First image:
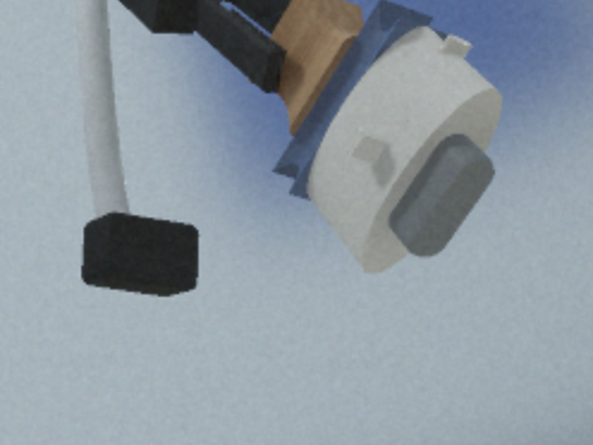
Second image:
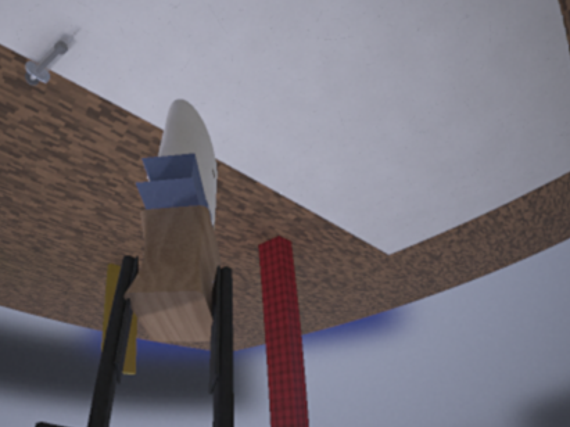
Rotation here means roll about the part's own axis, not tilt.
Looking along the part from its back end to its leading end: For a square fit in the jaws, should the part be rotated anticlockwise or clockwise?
Clockwise
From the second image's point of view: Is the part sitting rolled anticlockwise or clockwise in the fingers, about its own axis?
Anticlockwise
